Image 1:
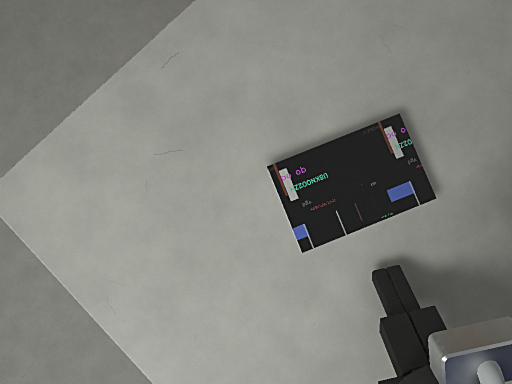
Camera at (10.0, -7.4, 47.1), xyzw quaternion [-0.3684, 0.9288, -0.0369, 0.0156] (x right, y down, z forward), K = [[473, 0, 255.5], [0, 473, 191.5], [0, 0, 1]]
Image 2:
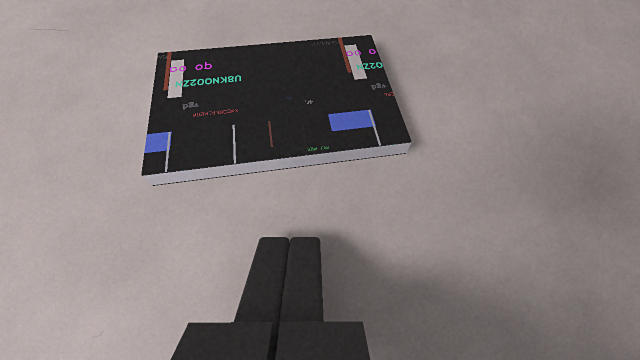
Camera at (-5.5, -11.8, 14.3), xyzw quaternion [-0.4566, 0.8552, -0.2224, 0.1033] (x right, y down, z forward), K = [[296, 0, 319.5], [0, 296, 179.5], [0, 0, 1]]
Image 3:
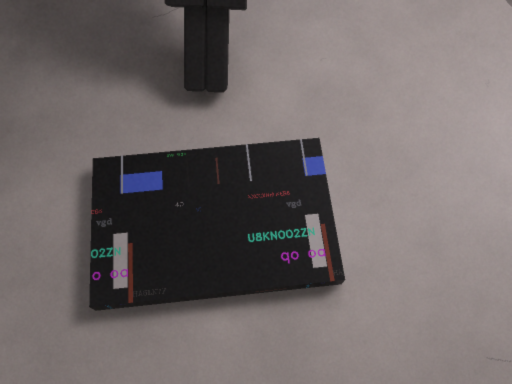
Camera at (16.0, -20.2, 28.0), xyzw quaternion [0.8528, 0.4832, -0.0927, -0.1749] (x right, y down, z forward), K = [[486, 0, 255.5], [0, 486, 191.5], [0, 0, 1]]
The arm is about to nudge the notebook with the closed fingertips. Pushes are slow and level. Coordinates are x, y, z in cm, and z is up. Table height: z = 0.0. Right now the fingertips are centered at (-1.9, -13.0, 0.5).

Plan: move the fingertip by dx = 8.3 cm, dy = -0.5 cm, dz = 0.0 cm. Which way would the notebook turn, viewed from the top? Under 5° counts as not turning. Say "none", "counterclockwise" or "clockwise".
clockwise

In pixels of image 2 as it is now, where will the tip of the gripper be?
(222, 126)

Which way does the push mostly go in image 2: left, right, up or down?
up

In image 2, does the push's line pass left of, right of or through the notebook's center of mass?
Left of it

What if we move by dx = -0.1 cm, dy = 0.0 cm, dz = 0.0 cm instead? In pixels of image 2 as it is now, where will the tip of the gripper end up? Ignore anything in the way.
(291, 252)
